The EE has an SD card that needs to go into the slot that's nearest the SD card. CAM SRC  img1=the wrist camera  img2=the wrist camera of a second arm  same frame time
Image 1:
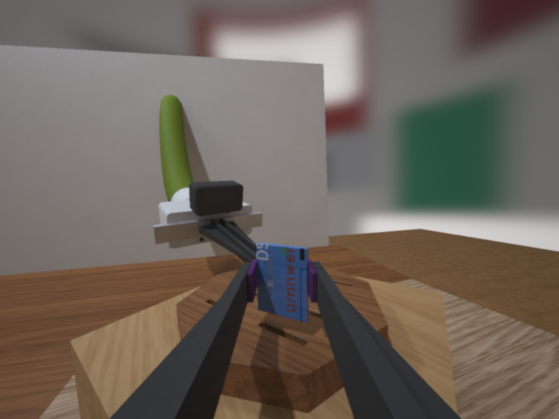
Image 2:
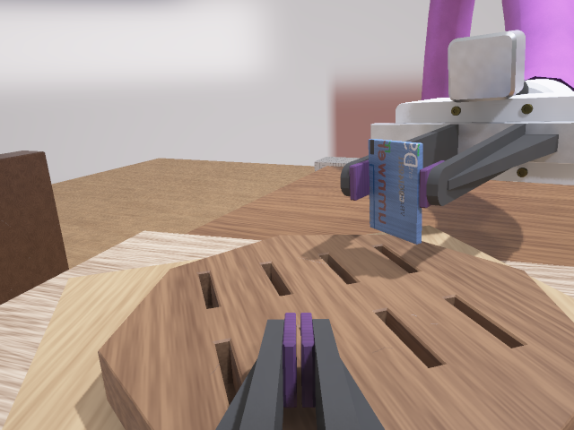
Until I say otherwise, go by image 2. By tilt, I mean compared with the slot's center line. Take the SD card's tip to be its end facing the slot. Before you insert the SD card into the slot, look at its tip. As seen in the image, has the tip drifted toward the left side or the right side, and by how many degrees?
The right side, 2 degrees
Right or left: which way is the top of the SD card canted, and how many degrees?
Left, 2 degrees
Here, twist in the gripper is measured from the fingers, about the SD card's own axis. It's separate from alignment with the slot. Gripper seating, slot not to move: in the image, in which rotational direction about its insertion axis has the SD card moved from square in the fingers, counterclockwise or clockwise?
Clockwise
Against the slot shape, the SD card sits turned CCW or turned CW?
CCW
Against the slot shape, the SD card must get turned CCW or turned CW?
CW
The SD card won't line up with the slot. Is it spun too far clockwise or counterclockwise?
It's spun 11° too far counterclockwise.
